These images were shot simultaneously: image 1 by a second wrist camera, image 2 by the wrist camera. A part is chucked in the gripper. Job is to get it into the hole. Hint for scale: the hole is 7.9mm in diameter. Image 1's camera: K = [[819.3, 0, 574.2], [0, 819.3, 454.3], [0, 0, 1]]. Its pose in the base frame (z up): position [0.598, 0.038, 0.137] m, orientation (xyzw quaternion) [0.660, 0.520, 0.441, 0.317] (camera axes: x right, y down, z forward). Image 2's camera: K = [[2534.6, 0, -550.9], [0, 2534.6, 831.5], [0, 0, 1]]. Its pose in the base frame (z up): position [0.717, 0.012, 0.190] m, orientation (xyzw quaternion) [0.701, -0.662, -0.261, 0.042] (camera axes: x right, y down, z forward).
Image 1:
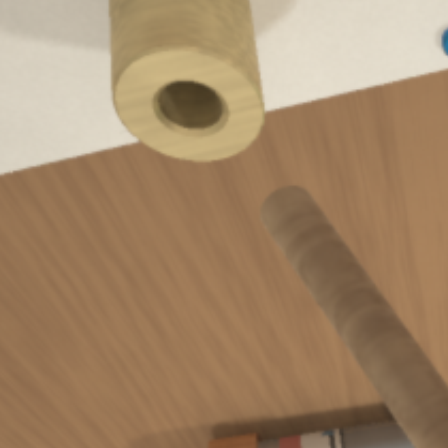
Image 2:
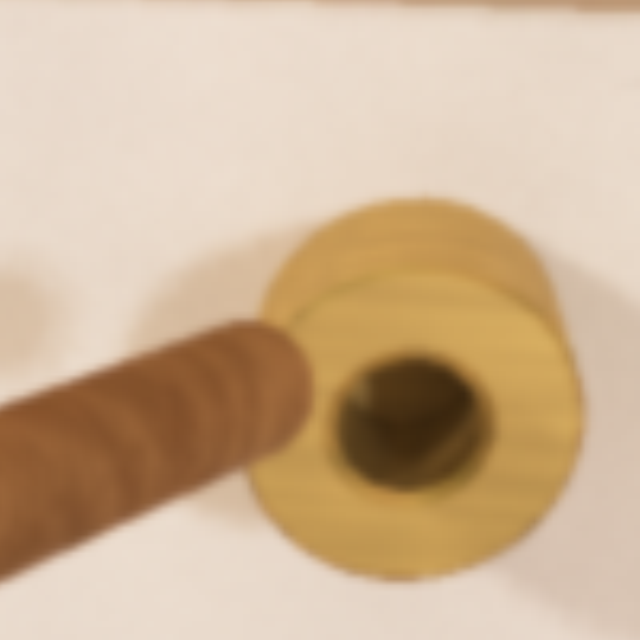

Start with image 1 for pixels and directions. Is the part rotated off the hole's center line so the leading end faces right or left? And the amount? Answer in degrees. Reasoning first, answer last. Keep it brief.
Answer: Leading end at (283, 204)
30 mm back along its center line: (396, 366)
If it were straight, that would be at (310, 394)
The difference has a component of 88.0 px right
At about 8.58 px/mm, that's 88.0 / 8.58 = 10.3 mm
Its tail end leans asin(10.3 / 30) = 20° that way, so its leading end points left
Answer: 20° left

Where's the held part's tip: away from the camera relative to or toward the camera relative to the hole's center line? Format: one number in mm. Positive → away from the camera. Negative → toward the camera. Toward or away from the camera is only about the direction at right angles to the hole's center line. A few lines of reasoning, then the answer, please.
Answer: Image 1: leading end at (283, 204), hole at (191, 109)
Image 2: leading end at (252, 387), hole at (409, 429)
Let g be the gap along the axis, d the offset away from image 1's camera, and s the offset to the right in image 1
s ≈ 10.1 mm
In image 1 it looks 10.8 mm out along the axis: 0.65 g + 0.76 d - 0.05 s = 10.8
In image 2 it looks -3.0 mm out along the axis: 0.27 g - 0.83 d - 0.49 s = -3.0
Solving: g = 14.6 mm, d = 2.4 mm
Answer: +2.4
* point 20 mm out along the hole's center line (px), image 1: (201, 222)
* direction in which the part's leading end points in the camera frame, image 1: [-0.57, -0.75, 0.32]
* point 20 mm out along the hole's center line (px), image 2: (415, 535)
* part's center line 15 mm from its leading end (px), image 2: (131, 438)
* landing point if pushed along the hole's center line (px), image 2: (261, 323)
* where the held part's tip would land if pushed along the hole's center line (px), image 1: (272, 125)

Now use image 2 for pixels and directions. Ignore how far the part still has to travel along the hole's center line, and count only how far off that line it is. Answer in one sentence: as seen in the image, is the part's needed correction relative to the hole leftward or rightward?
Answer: Its needed correction is rightward.
